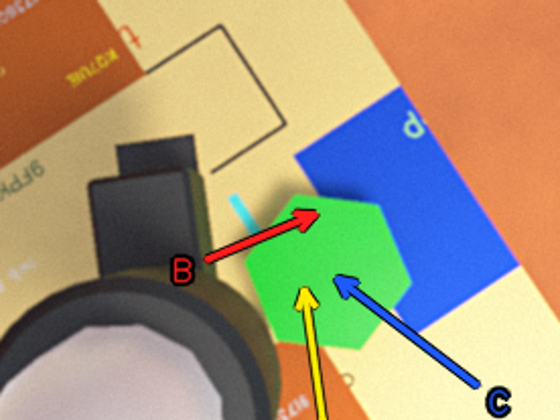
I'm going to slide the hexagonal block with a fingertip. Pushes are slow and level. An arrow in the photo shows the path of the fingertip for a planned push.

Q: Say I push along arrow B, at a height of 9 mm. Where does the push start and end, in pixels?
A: From (207, 259) to (314, 214)

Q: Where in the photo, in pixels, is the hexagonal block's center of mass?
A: (327, 271)

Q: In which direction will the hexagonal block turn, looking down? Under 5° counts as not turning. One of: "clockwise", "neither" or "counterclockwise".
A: clockwise
